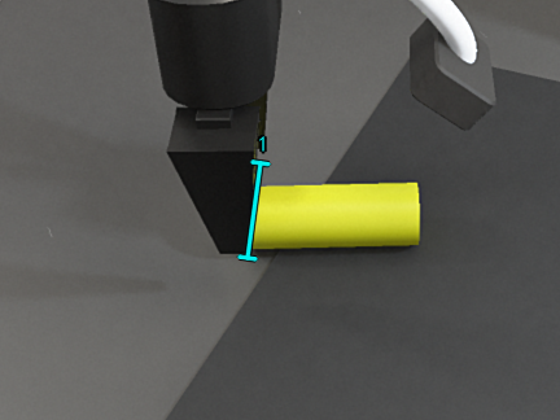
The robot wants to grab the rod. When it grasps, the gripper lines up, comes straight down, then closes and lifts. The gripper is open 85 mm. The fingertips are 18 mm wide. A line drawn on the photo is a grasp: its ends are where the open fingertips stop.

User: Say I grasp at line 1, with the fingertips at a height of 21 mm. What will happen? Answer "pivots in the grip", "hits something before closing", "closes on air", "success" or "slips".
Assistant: success
